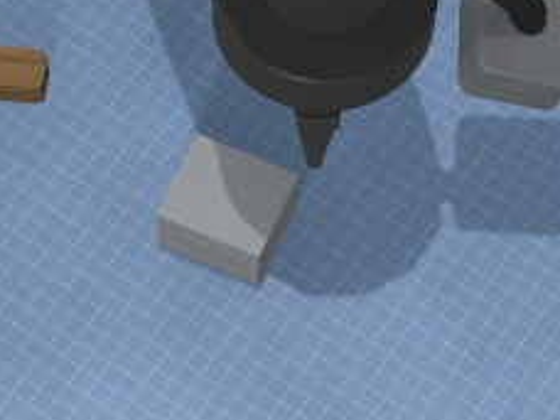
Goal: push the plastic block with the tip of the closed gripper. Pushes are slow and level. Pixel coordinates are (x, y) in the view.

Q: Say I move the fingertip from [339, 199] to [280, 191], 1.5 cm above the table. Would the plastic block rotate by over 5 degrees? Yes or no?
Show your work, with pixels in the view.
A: In the view, it goes mostly left.
The center of mass is at [227, 210].
The push's line passes above the center of mass.
Pushing left, above the center of mass, turns it counterclockwise.
Answer: Yes
